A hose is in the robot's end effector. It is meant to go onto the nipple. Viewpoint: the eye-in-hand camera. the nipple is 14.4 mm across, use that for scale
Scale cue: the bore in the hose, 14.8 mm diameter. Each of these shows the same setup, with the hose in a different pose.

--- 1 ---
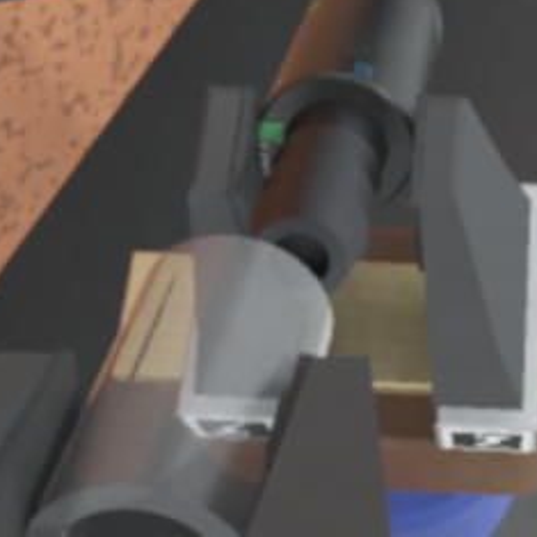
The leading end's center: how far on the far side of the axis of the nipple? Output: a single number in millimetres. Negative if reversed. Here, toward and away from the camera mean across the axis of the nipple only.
-3.2

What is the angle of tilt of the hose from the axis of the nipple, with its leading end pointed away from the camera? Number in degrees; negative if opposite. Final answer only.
-7
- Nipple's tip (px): (299, 260)
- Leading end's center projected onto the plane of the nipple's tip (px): (269, 225)

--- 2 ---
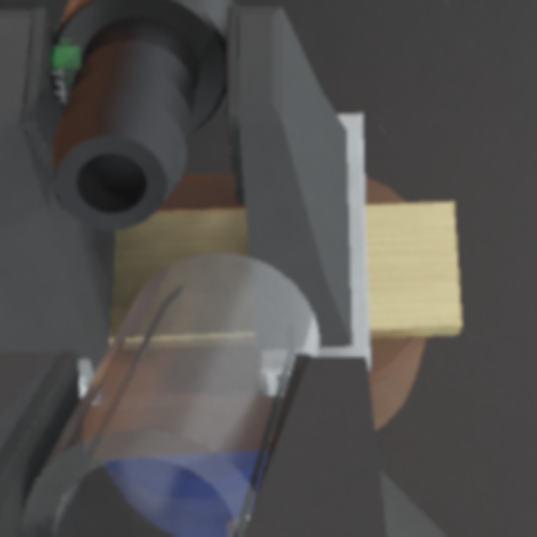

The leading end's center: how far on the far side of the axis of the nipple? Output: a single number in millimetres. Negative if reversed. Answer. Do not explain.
11.4

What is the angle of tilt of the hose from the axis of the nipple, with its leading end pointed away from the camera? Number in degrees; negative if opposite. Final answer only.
5
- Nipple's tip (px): (111, 183)
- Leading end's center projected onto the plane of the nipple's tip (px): (227, 290)
